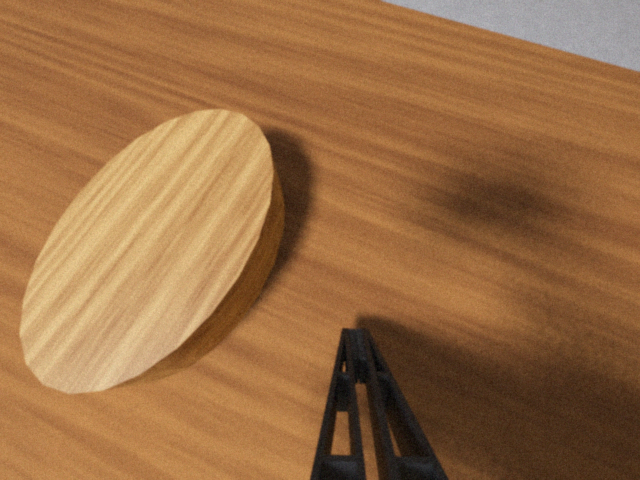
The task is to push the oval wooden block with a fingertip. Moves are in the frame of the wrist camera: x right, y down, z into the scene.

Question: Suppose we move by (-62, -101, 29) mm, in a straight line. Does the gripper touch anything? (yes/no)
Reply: yes
